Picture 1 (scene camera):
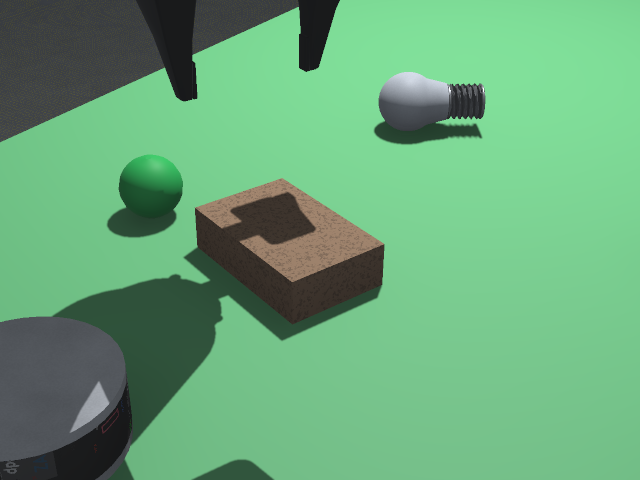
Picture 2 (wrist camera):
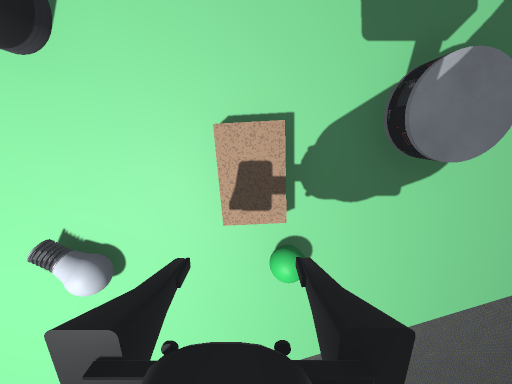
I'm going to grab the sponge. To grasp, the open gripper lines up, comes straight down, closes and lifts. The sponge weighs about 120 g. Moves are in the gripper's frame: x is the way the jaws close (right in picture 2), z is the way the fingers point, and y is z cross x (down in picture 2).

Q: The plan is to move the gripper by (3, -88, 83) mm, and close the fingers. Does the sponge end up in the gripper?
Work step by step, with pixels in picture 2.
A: Open fingertips: (212, 124) and (287, 123)
Their height above the table: 9 mm
Way in: clear.
The fingers overlap it by 17 mm from their tips.
Width at the pads: 59 mm
Once gripped, the pads press on it head-on.
Weight: about 120 g
Center of mass: (252, 173), 46 mm horizontally from the middle of where it's gripped
The pads can hold that.
Answer: Yes
